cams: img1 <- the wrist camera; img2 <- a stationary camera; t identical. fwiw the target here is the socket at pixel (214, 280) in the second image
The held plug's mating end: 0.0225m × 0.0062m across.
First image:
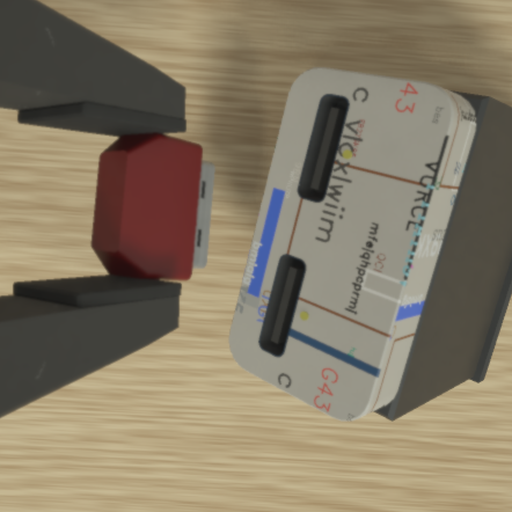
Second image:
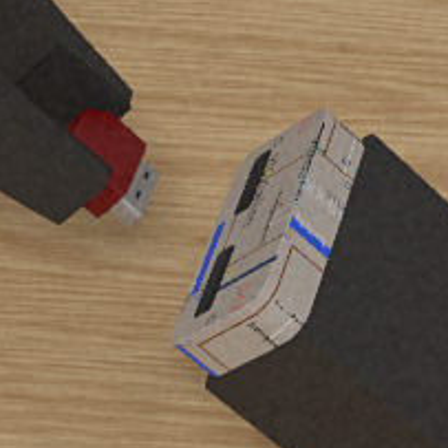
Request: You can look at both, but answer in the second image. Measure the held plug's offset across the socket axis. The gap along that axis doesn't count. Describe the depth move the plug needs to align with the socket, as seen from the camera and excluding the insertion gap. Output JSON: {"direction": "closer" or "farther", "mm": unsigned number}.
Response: {"direction": "closer", "mm": 21.1}

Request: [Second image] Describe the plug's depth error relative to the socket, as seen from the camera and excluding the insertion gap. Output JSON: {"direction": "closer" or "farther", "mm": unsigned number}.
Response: {"direction": "farther", "mm": 21.1}

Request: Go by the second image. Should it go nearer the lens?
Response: Yes

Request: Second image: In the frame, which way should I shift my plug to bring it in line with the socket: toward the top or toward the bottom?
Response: bottom

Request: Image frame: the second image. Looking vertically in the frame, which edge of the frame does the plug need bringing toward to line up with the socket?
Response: The bottom edge

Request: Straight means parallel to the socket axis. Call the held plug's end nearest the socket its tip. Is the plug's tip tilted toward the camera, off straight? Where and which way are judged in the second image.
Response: Yes.
